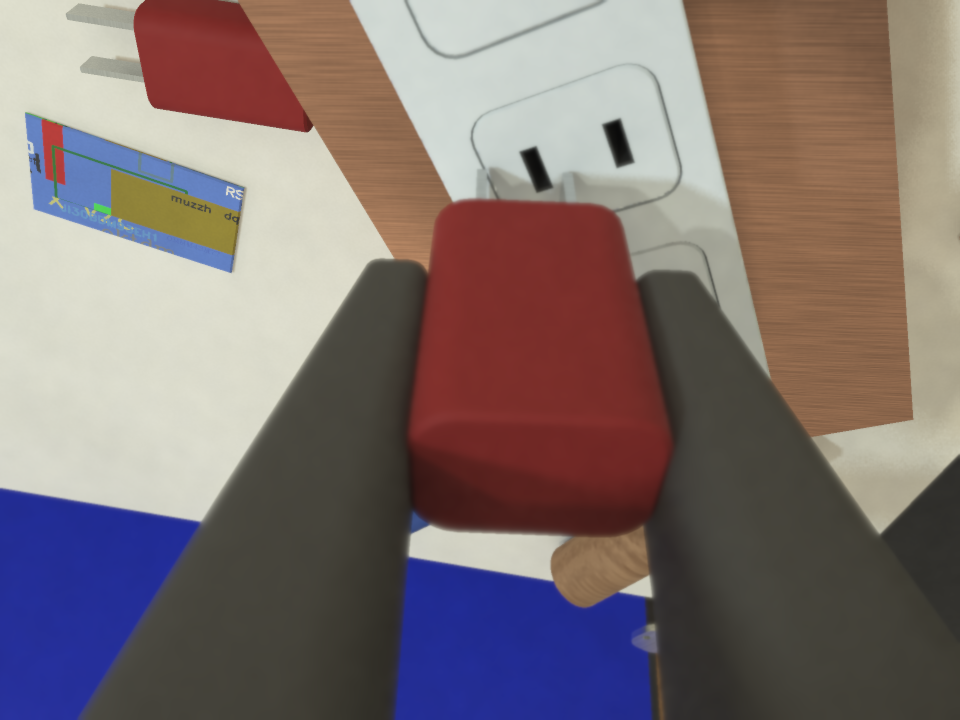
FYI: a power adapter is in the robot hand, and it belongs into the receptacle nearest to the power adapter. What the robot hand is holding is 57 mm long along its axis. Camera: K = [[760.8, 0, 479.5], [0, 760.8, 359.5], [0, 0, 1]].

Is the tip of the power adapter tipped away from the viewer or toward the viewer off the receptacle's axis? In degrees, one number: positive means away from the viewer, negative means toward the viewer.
3
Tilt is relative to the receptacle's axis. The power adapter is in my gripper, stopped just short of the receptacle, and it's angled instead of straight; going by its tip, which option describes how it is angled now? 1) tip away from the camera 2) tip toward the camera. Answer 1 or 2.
1
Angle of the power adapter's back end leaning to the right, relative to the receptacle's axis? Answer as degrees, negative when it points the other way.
5
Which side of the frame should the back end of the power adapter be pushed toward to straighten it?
Left
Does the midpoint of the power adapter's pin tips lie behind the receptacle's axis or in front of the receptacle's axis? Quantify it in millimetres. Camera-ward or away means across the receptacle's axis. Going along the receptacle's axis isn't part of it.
4.7 mm behind
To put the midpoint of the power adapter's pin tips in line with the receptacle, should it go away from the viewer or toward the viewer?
Toward
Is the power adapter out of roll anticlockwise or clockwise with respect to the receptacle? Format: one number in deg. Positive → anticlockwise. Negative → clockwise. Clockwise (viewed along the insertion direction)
-25
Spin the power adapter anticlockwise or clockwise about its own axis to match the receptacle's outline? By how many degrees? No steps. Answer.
25 deg anticlockwise
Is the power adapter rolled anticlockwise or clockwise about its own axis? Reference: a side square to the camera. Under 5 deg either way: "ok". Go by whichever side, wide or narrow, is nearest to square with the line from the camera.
Clockwise
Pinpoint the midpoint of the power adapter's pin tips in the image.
(523, 188)
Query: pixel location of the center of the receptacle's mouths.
(576, 157)
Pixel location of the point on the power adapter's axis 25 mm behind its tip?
(527, 285)
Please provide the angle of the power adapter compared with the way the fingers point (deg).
6
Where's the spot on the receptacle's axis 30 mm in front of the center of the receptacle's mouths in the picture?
(574, 284)
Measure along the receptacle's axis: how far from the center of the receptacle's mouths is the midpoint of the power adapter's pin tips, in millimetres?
1.7 mm
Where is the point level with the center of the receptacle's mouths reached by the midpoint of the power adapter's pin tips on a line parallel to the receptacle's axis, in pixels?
(523, 182)
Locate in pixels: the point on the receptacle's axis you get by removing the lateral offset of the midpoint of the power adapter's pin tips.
(576, 163)
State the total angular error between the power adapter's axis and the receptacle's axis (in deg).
6
